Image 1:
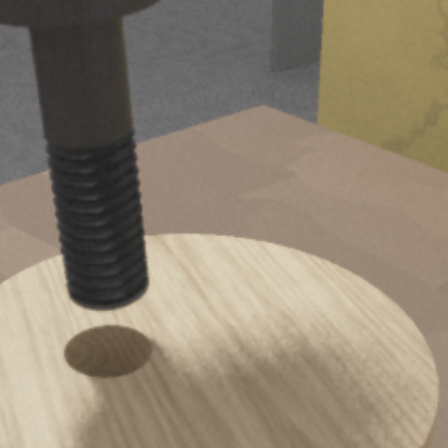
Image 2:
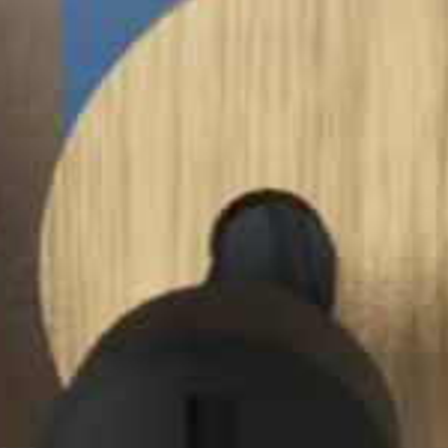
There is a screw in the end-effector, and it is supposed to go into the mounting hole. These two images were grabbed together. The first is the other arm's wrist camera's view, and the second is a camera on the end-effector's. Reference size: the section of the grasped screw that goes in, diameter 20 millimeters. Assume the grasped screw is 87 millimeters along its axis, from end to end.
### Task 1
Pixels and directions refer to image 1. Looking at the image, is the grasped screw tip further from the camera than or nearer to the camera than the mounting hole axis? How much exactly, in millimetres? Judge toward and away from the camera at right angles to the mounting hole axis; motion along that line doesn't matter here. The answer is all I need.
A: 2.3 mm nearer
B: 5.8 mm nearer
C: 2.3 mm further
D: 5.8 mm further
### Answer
C
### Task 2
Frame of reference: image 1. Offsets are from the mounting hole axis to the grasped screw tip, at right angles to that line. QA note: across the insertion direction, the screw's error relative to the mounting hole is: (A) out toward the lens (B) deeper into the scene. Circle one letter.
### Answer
B
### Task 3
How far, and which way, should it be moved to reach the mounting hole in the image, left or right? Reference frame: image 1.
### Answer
0.7 mm left
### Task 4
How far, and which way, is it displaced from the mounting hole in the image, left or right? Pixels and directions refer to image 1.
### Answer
0.7 mm right
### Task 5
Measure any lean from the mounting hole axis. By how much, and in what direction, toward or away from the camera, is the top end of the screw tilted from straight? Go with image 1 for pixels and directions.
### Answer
2° toward the camera
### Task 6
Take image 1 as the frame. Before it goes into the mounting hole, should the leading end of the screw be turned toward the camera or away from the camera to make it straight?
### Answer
toward
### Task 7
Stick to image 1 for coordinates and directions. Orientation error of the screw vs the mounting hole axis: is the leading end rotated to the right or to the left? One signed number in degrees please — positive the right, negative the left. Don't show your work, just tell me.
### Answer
4
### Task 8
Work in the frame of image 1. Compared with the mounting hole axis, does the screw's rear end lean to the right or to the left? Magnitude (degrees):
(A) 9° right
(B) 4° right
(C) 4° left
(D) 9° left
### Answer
C
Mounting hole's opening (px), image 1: [108, 350]
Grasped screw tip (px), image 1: [108, 288]
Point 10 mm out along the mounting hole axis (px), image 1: [106, 314]
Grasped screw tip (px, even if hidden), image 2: [276, 260]
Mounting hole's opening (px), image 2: [269, 247]
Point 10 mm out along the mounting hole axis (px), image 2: [269, 262]
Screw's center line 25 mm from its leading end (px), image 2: [263, 310]
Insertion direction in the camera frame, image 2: [0.03, -0.24, 0.97]
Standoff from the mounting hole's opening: 15.5 mm
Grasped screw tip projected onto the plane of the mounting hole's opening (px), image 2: [276, 235]
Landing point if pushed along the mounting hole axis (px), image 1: [110, 344]
